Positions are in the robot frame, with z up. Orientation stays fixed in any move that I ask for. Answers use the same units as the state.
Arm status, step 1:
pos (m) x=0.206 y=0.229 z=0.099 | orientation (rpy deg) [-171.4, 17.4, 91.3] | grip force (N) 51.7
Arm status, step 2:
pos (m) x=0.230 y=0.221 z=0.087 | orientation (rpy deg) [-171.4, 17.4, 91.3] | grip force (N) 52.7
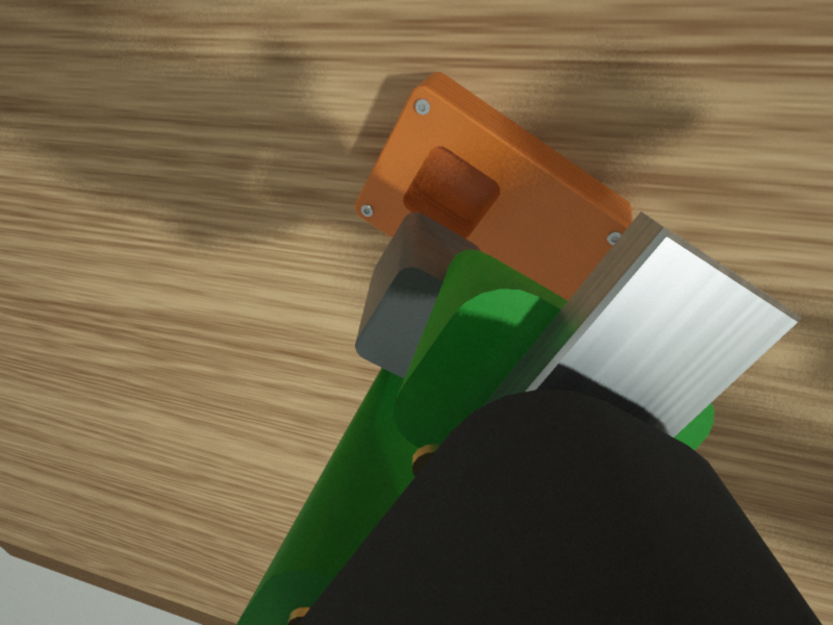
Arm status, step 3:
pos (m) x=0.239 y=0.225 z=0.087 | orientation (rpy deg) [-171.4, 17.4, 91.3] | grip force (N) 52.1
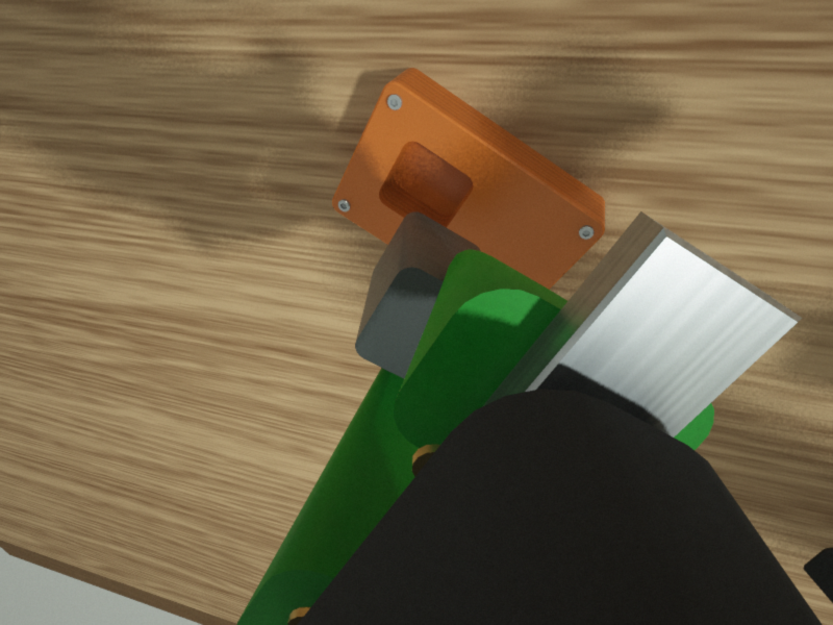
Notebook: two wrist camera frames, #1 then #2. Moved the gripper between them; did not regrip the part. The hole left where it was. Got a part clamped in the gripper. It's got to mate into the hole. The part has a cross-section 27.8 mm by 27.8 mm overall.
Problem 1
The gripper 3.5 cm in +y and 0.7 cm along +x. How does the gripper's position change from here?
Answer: x=0.007 y=0.035 z=0.000
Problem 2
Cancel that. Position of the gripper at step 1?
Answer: x=0.206 y=0.229 z=0.099
